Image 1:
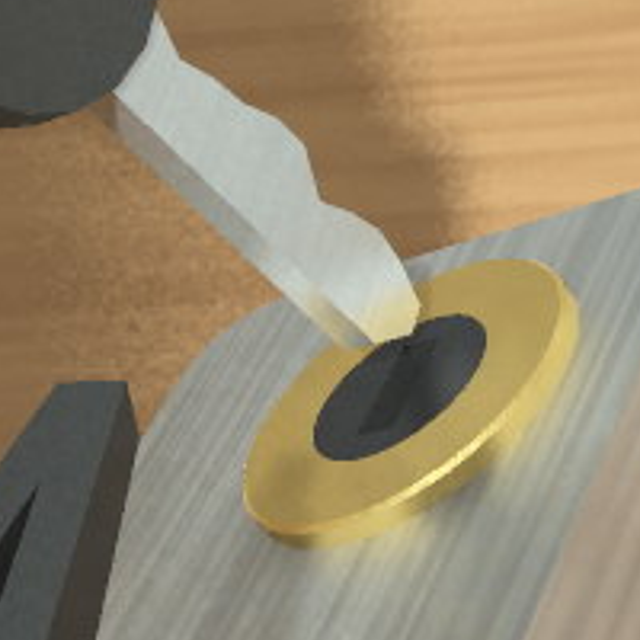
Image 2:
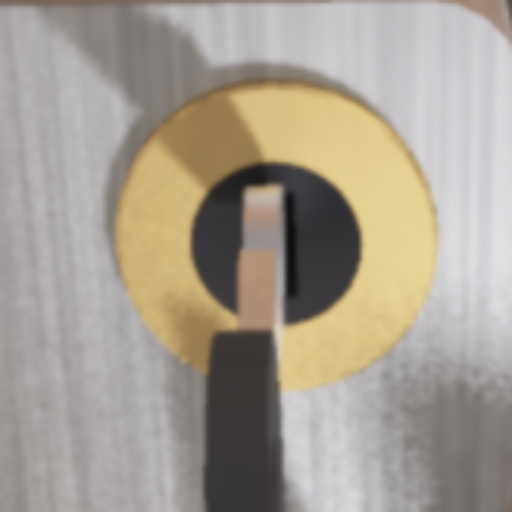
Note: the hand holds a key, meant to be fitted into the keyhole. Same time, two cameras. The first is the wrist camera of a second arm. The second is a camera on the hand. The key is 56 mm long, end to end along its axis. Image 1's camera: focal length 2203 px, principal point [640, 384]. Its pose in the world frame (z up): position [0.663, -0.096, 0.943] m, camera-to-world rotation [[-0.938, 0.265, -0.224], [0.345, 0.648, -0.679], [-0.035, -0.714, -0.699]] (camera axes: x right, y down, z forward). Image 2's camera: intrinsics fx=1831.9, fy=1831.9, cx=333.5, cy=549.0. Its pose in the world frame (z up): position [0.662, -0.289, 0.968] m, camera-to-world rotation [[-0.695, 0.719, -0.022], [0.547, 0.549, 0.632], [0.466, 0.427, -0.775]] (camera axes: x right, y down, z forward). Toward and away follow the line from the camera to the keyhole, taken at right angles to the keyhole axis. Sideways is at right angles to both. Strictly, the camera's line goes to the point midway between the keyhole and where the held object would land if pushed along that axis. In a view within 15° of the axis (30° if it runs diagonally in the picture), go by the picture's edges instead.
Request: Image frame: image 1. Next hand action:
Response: Tilt the key's back end 6.5° to the right and 9.5° further from the camera, pivoting on its leading end. Shift the key 2.9 mm to the left and 3.7 mm nearer to the camera. Then guide it straight in.
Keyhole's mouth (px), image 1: [399, 386]
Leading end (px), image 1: [401, 323]
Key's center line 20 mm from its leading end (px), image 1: [221, 146]
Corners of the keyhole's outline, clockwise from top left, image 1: [404, 347], [441, 337], [393, 427], [356, 437]
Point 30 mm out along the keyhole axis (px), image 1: [137, 55]
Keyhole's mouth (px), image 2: [276, 245]
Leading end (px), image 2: [266, 200]
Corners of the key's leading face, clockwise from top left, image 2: [248, 186], [282, 186], [283, 214], [250, 214]
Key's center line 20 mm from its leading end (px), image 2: [259, 337]
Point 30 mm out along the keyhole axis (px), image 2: [250, 393]
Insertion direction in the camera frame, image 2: [0.03, -0.49, 0.87]
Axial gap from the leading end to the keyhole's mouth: 2.1 mm
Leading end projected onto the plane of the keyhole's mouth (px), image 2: [267, 192]
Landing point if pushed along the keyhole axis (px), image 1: [417, 344]
